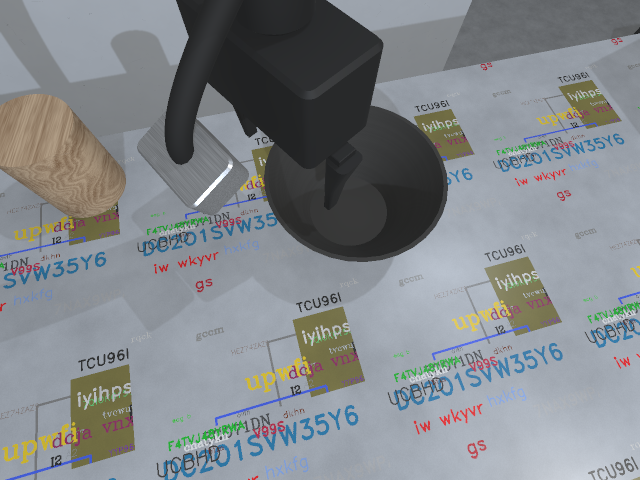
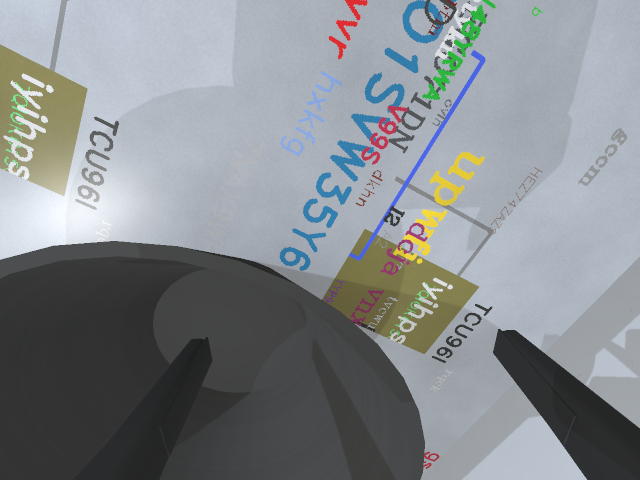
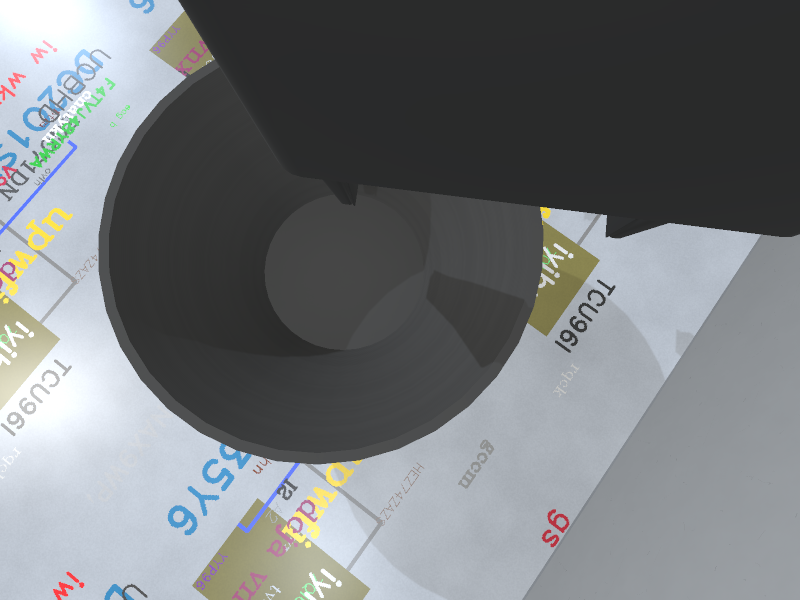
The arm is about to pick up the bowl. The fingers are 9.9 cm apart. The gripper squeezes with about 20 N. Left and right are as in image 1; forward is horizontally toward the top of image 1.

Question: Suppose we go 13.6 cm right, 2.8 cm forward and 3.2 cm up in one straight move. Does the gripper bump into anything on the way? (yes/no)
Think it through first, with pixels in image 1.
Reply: Path of the gripper's tip: [289, 167] to [447, 121]
Height above the table: 4.1 cm to 7.3 cm
After 7.0 cm, a finger hits the bowl at [322, 108].
Answer: yes
